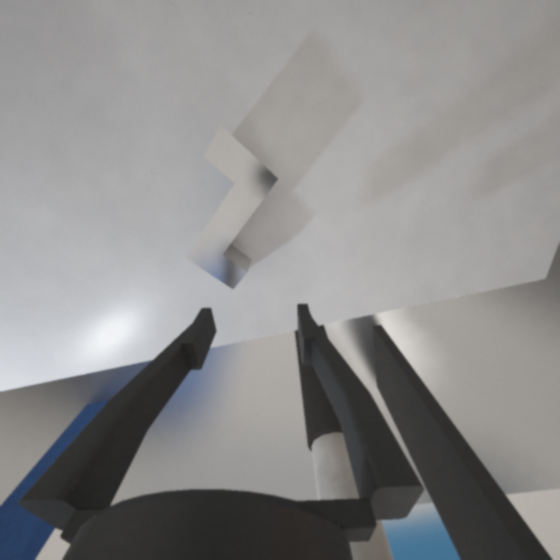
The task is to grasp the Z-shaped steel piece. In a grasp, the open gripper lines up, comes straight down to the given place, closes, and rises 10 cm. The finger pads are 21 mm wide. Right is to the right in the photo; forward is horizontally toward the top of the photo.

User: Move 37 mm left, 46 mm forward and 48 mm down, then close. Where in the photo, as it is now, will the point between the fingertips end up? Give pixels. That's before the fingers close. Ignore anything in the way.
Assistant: [216, 244]

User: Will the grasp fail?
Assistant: No

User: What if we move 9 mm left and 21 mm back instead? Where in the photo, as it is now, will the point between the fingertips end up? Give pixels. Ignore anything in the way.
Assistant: [245, 338]

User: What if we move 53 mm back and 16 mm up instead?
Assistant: [257, 380]

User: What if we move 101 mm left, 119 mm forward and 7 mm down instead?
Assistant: [63, 137]

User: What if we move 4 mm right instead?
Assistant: [261, 317]

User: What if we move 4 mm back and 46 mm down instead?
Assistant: [260, 293]

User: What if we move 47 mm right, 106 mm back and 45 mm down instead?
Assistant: [301, 364]

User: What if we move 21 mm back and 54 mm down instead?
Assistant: [261, 303]

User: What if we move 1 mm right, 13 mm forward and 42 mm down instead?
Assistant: [260, 280]
